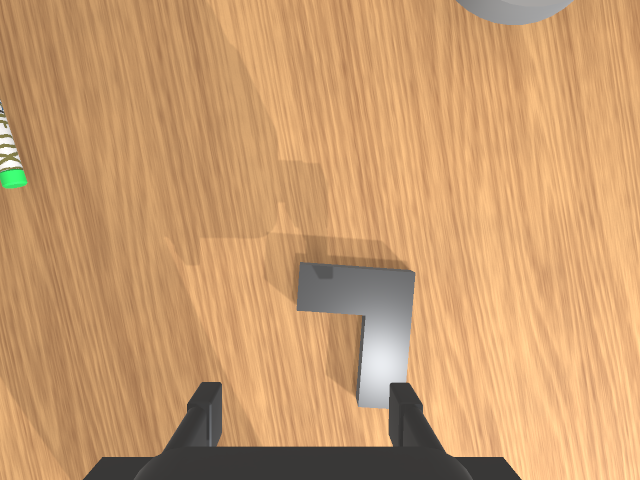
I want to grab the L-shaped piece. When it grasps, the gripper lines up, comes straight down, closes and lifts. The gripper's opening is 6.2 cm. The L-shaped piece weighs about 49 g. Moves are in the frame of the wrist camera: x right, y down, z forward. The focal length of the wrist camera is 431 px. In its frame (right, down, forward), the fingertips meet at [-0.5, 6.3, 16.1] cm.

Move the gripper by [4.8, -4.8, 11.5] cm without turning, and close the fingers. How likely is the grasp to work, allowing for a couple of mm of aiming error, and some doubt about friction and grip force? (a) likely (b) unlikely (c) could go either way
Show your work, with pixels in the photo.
Open fingertips: [338, 262] and [435, 263]
Their height above the table: 0.7 cm
Way in: a finger hits the L-shaped piece at [326, 266].
Answer: b

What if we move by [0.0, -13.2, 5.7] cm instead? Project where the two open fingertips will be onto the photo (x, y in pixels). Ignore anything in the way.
[247, 101] and [370, 104]

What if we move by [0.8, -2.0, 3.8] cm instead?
[258, 333] and [392, 334]
